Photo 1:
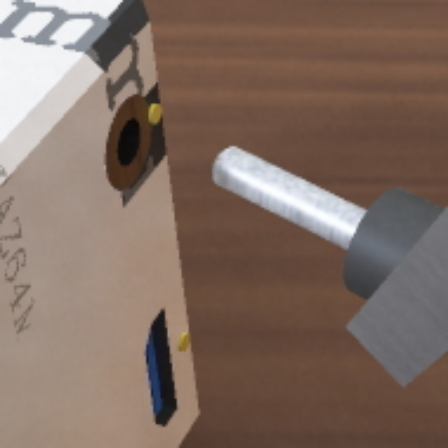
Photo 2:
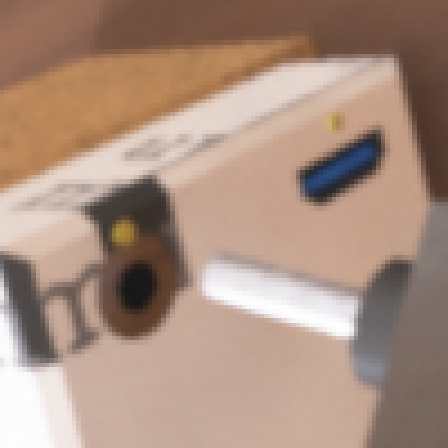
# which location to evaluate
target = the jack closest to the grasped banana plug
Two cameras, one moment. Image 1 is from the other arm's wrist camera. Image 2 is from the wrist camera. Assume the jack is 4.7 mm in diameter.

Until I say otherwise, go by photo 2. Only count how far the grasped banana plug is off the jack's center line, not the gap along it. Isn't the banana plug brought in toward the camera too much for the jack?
No
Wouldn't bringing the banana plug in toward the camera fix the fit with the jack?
Yes
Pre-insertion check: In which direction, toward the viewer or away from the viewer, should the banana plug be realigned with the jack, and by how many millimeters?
Toward the viewer, 1 mm
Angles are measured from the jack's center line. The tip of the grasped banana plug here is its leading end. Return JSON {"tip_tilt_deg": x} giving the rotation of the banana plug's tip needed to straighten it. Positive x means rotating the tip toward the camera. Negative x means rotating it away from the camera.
{"tip_tilt_deg": -12}
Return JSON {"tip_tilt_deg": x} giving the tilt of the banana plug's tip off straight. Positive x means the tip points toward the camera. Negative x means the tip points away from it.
{"tip_tilt_deg": 12}
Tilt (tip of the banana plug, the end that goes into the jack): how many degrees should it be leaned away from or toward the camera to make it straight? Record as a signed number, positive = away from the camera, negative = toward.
12°
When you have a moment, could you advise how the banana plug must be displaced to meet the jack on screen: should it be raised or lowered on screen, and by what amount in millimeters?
Lowered, 1 mm
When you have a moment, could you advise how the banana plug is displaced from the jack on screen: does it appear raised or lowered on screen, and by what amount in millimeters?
Raised, 1 mm
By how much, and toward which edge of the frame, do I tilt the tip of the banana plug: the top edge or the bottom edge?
11° toward the bottom edge
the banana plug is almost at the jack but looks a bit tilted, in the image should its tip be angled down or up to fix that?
its tip should be angled down.
